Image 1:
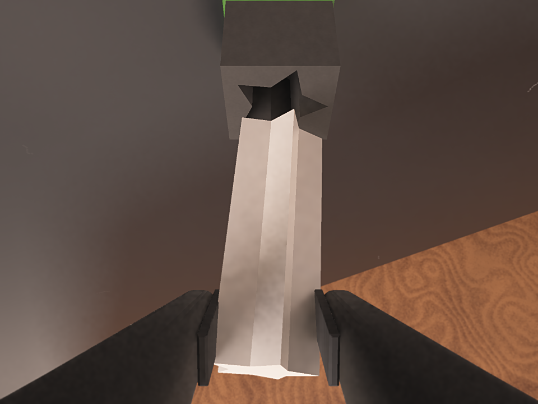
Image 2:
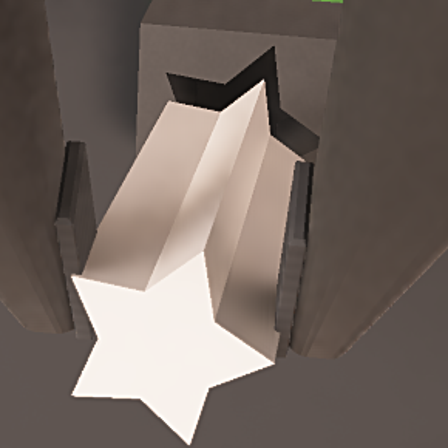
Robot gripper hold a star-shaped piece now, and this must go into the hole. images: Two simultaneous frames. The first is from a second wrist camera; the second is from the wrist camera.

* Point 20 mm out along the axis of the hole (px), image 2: (230, 176)
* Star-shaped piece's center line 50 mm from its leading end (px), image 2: (178, 301)
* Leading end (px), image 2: (231, 157)
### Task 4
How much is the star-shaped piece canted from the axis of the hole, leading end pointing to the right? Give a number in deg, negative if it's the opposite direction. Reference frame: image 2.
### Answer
4
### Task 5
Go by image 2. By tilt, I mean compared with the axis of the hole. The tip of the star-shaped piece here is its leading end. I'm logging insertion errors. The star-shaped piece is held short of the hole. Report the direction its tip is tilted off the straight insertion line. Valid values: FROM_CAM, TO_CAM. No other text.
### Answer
TO_CAM
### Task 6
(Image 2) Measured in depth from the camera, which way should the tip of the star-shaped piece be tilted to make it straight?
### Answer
Away from the camera
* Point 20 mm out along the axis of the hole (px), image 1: (280, 161)
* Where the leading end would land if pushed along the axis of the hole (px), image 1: (278, 106)
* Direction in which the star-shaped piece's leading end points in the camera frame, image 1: [0.07, -0.87, 0.48]
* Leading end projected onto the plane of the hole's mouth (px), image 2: (234, 135)
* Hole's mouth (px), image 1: (279, 106)
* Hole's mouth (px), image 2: (236, 135)
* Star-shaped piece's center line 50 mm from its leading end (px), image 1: (265, 314)
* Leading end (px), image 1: (278, 136)
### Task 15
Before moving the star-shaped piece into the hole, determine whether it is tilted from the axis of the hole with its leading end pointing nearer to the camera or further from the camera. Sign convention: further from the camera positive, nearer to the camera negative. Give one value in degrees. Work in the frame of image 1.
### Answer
-2
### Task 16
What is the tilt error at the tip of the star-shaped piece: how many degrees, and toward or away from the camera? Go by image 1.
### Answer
2° toward the camera
